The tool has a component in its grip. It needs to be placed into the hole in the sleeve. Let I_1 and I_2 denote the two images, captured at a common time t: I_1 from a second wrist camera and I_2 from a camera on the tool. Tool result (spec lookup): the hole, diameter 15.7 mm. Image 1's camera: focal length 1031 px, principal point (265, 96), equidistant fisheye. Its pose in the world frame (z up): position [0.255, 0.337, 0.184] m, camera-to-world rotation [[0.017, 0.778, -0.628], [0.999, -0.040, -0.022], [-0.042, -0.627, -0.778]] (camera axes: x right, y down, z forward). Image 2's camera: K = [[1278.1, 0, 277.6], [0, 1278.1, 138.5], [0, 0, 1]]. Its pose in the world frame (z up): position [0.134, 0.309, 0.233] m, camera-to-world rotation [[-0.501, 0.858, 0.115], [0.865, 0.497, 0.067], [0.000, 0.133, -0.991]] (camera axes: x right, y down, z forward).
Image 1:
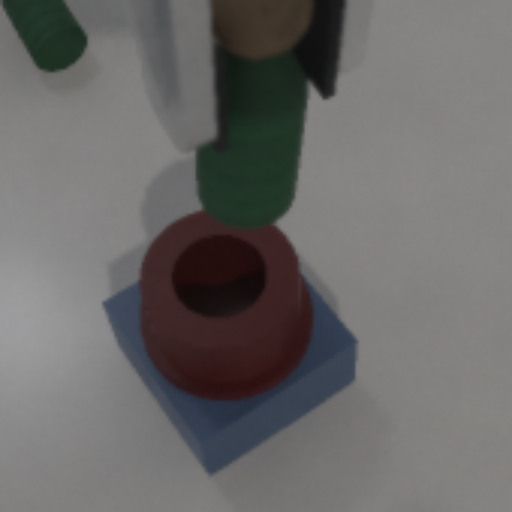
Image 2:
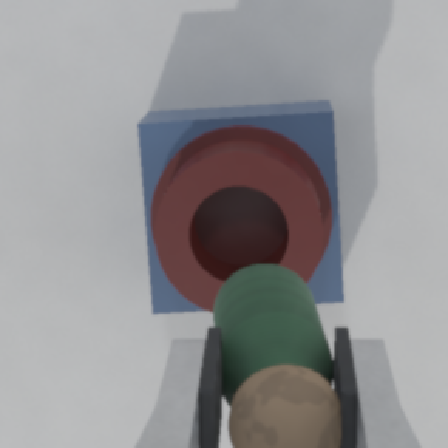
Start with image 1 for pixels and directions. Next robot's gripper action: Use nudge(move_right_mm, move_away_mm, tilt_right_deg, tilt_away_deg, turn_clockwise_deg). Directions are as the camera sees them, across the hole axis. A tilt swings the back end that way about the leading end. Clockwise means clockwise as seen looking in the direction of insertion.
nudge(-5.8, 2.6, -5, 1, 0)

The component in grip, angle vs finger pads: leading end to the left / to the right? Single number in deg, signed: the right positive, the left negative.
-4.2
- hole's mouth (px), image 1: (219, 275)
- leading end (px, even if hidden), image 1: (246, 188)
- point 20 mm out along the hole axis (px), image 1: (208, 210)
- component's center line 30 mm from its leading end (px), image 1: (254, 47)
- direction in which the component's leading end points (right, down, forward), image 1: [-0.05, 0.62, 0.78]
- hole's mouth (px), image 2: (238, 235)
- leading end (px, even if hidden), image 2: (264, 312)
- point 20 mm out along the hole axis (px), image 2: (234, 264)
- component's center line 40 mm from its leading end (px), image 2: (287, 432)
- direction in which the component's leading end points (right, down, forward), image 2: [-0.07, -0.18, 0.98]
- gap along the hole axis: 28 mm
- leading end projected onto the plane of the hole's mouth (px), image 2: (266, 264)
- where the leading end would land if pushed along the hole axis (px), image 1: (256, 284)
